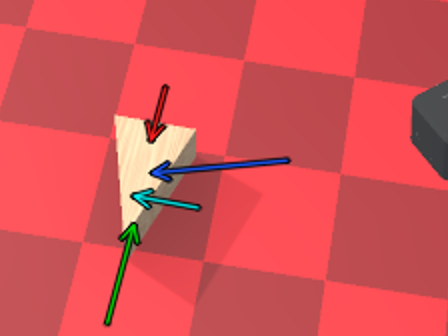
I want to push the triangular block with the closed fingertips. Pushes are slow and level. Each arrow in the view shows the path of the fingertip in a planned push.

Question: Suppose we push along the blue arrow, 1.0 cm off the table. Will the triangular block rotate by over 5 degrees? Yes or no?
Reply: Yes
